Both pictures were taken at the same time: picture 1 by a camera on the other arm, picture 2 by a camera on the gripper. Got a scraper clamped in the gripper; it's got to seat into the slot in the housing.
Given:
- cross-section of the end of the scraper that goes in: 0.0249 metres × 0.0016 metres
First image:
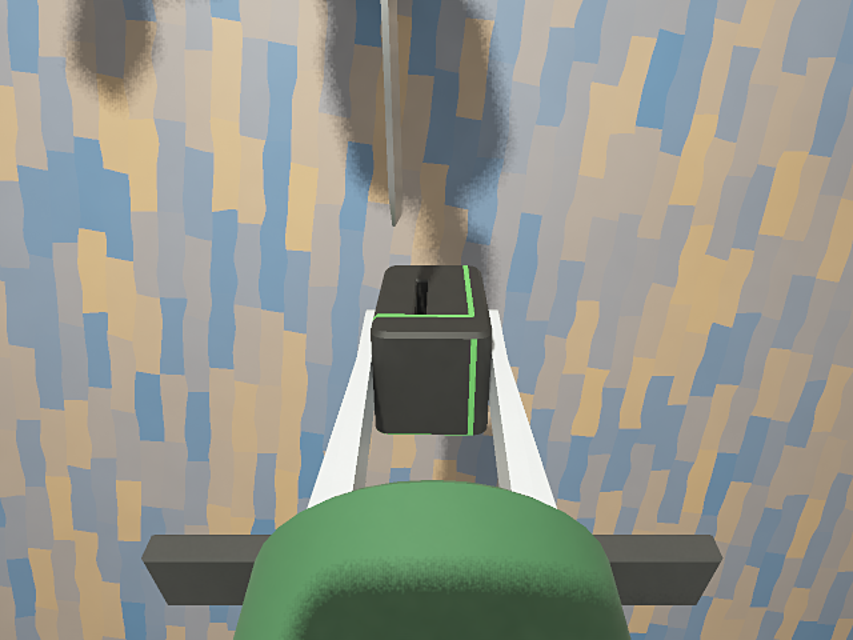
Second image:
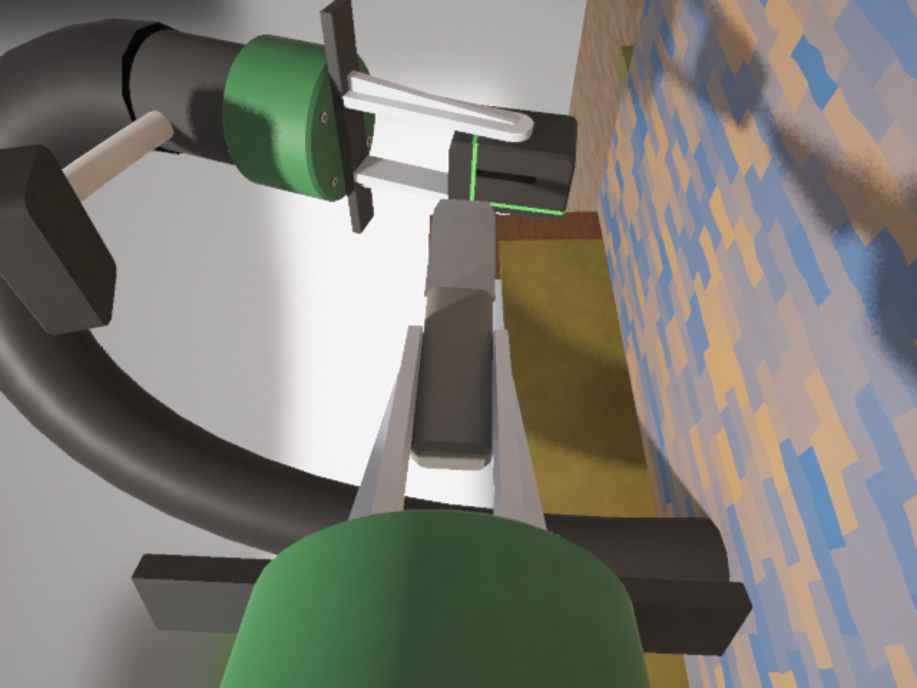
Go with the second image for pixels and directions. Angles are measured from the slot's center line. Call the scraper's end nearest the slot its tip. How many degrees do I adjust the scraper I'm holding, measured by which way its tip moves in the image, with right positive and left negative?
7°
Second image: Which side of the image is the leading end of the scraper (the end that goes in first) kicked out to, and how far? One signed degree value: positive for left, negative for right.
7°
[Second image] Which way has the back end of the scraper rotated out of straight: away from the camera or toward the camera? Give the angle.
Toward the camera, 2°
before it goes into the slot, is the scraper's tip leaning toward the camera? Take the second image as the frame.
no
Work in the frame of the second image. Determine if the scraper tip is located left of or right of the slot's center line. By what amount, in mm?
15 mm left
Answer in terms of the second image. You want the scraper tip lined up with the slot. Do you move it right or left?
right
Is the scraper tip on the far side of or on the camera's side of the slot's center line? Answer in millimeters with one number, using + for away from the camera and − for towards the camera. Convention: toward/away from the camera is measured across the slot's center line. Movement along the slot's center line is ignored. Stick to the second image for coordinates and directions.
-4
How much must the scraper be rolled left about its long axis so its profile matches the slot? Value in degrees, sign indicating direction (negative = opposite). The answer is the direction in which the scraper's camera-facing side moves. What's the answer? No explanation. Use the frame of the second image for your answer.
+1
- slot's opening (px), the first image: [421, 295]
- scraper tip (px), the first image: [397, 220]
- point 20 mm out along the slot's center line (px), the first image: [421, 236]
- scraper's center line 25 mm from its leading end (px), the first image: [393, 124]
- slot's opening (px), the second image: [505, 177]
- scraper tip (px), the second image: [464, 200]
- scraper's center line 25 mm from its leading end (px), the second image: [462, 239]
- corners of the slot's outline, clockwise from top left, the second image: [476, 170], [536, 177], [535, 184], [476, 177]
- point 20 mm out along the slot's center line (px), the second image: [500, 204]
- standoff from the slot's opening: 29 mm
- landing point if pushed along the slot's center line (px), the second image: [475, 161]
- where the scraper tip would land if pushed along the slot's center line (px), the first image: [399, 315]
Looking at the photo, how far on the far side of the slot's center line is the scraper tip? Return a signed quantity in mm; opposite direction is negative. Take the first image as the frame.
-14
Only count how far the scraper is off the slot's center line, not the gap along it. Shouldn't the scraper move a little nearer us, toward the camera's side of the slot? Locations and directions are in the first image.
No
